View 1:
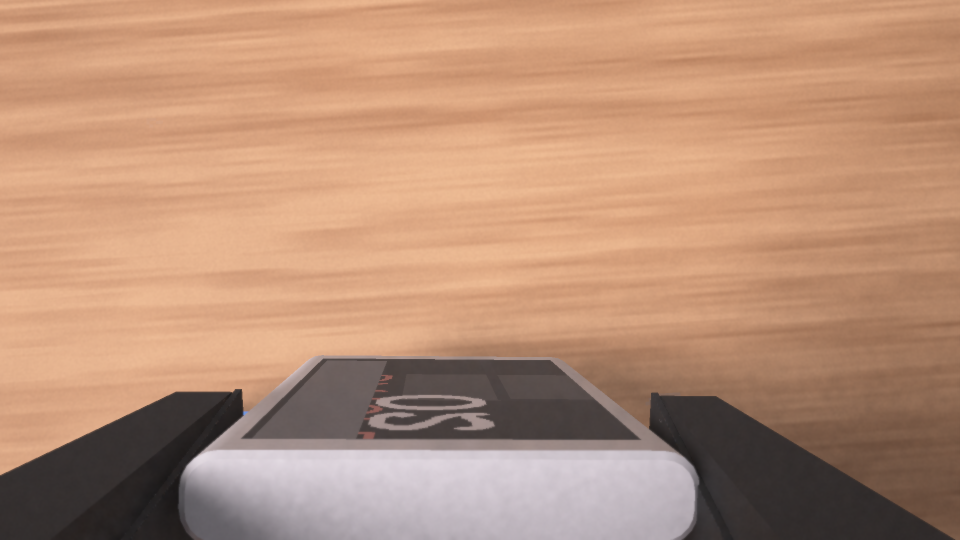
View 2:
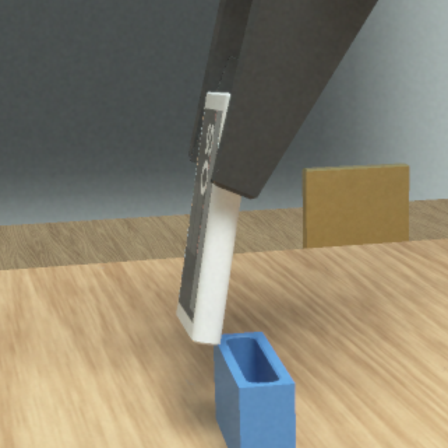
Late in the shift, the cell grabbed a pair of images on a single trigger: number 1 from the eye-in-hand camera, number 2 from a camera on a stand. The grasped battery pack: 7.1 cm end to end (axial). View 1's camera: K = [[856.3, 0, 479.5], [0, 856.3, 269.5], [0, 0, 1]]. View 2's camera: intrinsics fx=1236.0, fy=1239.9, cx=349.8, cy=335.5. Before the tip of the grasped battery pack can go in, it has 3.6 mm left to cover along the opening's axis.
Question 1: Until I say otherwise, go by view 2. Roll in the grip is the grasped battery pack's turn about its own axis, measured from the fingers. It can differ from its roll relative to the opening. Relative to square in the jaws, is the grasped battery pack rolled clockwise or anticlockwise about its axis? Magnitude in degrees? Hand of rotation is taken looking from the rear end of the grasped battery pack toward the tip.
0°
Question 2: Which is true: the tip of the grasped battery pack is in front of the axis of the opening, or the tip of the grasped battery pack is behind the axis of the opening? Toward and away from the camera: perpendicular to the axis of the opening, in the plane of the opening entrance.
behind
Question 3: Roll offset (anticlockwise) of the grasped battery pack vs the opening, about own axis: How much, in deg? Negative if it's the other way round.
0
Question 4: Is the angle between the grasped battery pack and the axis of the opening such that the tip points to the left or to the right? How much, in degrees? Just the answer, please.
left, 10°
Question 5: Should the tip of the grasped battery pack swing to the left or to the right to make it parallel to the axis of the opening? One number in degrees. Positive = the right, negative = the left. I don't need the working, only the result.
10
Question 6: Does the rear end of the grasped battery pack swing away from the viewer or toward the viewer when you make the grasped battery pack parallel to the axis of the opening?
toward
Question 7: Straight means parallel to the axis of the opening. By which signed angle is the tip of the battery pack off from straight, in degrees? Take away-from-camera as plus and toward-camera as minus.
-6°
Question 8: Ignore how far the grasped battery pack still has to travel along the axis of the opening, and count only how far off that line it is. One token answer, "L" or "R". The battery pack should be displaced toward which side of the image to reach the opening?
R
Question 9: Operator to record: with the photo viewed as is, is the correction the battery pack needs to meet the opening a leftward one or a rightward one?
Rightward
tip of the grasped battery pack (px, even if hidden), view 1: (437, 380)
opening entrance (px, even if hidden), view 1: (317, 458)
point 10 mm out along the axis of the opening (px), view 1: (304, 461)
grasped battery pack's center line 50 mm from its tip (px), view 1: (440, 447)
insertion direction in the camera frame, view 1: [0.02, 0.17, 0.99]
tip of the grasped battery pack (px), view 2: (196, 329)
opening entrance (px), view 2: (251, 357)
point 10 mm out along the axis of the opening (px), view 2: (250, 324)
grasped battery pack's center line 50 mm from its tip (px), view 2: (220, 164)
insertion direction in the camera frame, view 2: [0.00, 0.96, 0.28]
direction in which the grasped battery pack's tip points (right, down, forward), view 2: [-0.16, 0.97, 0.16]
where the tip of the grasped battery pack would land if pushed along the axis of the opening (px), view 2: (197, 341)
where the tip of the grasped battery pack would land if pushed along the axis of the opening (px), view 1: (438, 381)
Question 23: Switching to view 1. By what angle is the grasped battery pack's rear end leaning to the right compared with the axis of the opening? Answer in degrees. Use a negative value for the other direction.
4
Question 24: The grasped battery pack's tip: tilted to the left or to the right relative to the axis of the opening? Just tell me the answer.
left
